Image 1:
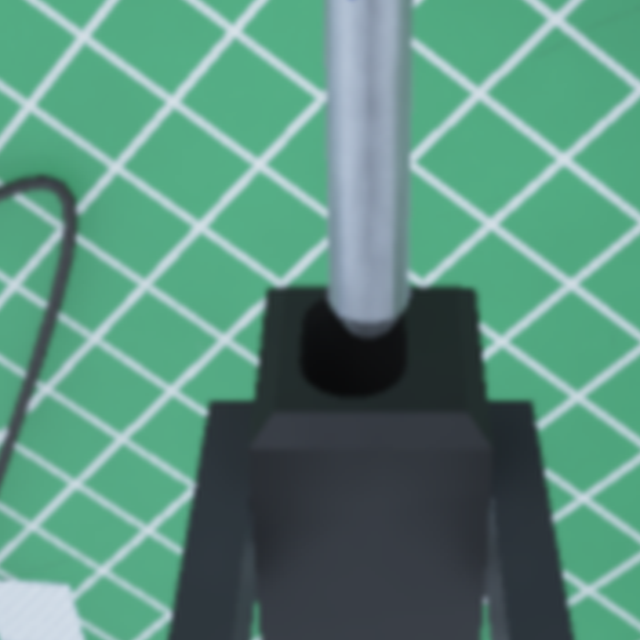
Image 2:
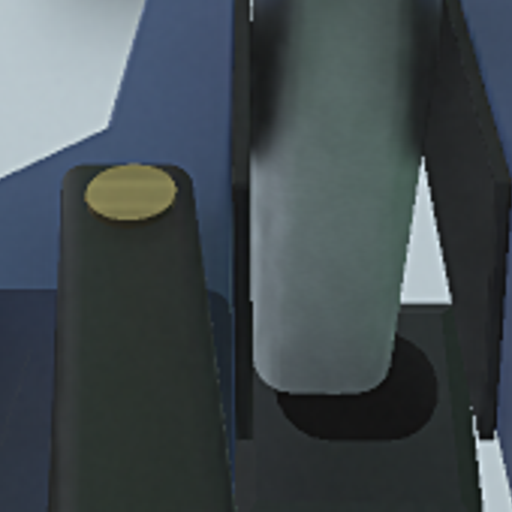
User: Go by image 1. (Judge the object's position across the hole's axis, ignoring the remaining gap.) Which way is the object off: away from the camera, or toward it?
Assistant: toward

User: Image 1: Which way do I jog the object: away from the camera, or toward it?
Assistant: away

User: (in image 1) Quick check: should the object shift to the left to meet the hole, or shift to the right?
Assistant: It should shift to the left.

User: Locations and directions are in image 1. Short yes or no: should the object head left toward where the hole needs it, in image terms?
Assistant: Yes
